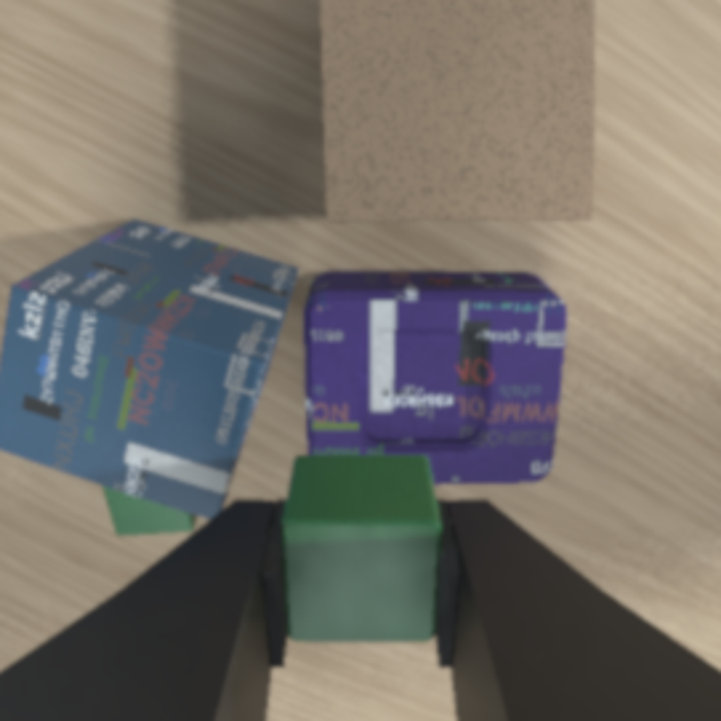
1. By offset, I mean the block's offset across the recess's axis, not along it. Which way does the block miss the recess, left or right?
left
